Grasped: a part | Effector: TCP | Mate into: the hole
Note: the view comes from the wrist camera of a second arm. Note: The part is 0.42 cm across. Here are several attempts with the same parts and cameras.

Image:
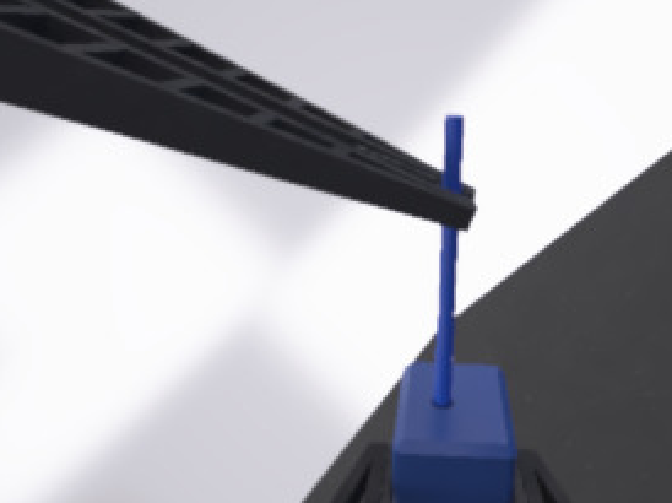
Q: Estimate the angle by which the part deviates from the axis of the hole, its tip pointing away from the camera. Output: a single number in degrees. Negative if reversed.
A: 0

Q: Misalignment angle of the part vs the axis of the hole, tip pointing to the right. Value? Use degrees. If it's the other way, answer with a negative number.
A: 0

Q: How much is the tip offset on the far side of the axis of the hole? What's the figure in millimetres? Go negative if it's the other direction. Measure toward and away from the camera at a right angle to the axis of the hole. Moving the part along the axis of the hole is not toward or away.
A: 0

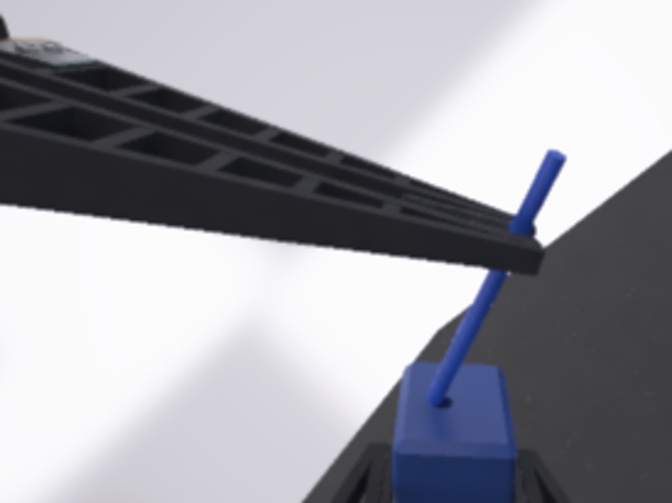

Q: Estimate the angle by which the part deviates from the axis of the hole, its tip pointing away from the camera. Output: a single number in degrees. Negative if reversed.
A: 13

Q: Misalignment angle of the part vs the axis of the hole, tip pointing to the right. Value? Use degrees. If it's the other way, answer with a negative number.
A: -18
